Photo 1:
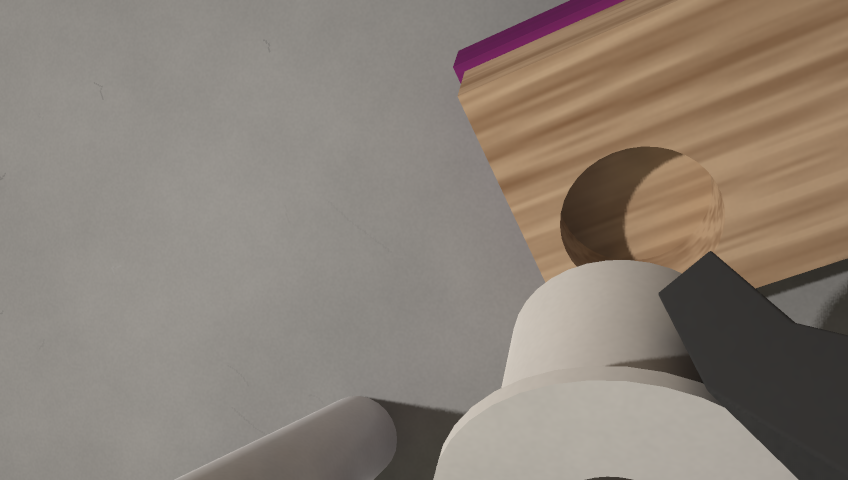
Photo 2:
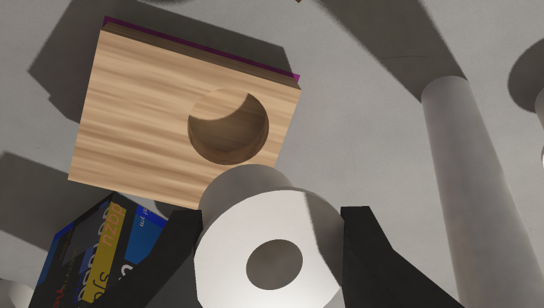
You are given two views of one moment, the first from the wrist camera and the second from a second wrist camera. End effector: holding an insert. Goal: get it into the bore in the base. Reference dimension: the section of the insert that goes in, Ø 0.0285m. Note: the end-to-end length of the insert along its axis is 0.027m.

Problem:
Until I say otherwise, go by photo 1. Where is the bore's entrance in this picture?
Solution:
(641, 222)
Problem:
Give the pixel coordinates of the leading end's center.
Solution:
(623, 352)
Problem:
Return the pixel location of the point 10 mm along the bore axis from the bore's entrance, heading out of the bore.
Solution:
(647, 247)
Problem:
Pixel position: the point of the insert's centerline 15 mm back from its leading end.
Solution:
(620, 436)
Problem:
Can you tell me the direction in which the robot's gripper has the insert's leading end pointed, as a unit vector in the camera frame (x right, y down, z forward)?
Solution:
[0.22, -0.53, 0.82]
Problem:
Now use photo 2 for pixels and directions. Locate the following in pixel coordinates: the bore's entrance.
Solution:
(228, 127)
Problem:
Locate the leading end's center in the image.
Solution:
(248, 211)
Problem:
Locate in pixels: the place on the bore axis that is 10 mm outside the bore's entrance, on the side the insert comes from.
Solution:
(229, 137)
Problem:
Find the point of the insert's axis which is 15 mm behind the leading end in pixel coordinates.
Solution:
(261, 238)
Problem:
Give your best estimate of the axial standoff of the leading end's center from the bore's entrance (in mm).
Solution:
47
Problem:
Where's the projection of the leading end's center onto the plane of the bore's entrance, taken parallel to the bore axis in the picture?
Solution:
(238, 147)
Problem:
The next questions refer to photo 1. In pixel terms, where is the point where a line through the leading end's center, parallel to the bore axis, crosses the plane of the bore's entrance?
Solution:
(598, 204)
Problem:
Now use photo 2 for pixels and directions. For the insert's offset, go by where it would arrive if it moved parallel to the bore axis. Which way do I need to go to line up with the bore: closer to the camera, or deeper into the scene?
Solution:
Closer to the camera.
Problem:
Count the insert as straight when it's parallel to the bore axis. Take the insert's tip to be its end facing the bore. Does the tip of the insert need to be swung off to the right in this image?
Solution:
Yes.
